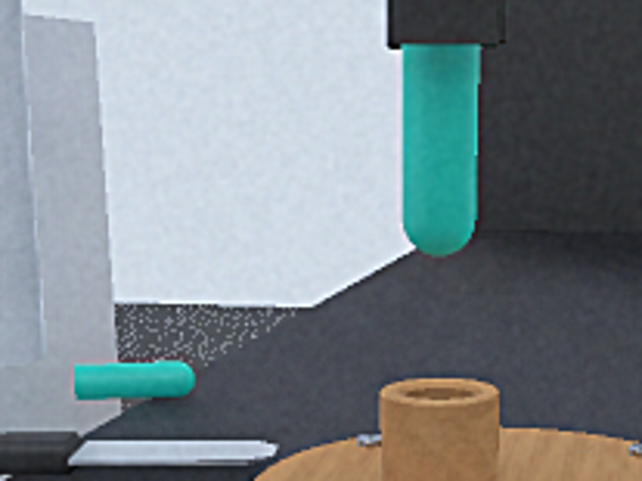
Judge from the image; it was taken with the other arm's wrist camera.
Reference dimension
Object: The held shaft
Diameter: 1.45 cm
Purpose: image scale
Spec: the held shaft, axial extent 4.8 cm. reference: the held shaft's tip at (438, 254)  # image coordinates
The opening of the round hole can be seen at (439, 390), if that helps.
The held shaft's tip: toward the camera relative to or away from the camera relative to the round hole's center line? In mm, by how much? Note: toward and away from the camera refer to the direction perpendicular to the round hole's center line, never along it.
Can't tell exactly from this view: somewhere between 4.0 mm toward and 9.0 mm away. I'd look again from closer, or from another side.

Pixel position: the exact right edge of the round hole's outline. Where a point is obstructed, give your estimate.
(476, 390)

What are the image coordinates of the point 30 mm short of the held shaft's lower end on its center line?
(440, 98)

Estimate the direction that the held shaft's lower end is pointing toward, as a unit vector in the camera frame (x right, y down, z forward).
[-0.01, 0.94, 0.33]

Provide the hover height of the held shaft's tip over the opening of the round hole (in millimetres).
27.1 mm

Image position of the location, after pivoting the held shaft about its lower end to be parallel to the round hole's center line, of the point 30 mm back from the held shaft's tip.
(438, 98)

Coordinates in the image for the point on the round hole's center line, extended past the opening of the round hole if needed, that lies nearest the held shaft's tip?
(439, 256)

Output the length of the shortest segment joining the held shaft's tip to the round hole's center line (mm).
1.9 mm
